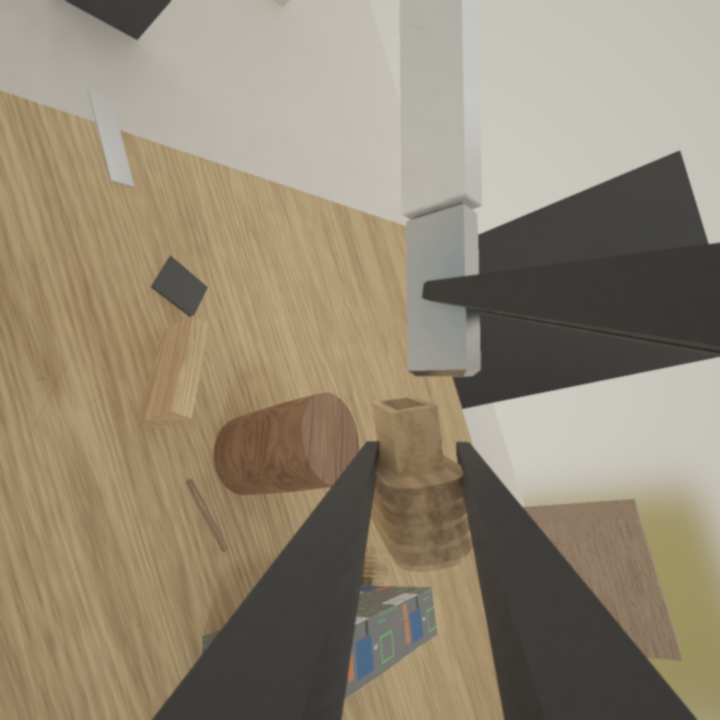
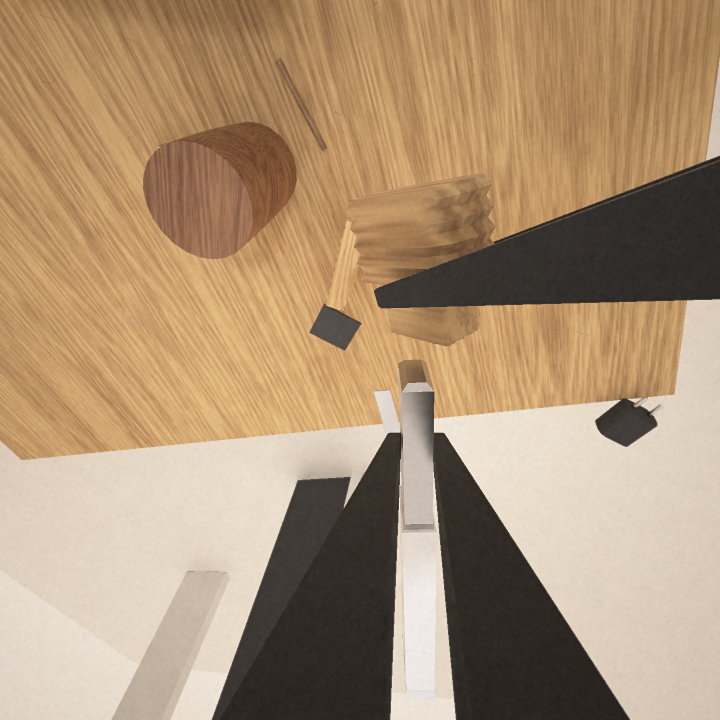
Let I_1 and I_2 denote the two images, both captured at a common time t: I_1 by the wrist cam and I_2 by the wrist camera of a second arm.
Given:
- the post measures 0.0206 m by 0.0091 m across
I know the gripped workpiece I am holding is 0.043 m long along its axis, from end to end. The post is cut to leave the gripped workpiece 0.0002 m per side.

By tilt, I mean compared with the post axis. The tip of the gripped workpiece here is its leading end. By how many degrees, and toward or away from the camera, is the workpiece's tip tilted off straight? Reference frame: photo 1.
7 degrees, toward the camera.
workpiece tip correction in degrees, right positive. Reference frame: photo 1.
6
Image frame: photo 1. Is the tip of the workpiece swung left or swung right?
It's swung left.
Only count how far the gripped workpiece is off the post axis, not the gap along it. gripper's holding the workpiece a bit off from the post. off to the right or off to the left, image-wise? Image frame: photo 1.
to the left
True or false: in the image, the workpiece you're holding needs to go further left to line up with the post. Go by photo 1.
False
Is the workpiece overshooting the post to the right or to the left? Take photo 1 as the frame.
left
